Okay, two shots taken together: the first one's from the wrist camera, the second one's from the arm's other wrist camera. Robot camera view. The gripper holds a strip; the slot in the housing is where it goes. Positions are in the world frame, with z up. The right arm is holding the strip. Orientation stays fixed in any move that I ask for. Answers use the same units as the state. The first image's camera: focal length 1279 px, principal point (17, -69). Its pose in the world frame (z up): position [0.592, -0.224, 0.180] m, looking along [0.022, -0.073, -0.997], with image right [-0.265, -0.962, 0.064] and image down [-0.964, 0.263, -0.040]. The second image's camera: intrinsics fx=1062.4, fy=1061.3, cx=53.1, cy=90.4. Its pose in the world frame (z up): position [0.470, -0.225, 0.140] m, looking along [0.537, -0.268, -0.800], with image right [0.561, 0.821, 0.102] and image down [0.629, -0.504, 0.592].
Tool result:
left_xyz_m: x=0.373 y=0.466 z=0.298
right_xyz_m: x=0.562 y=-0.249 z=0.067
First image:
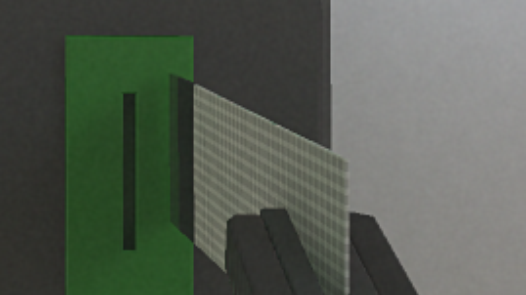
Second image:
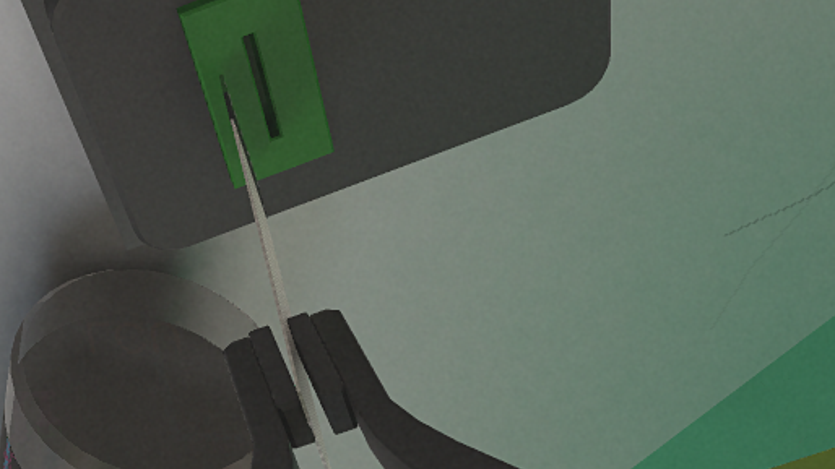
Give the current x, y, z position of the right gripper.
x=0.562 y=-0.249 z=0.067
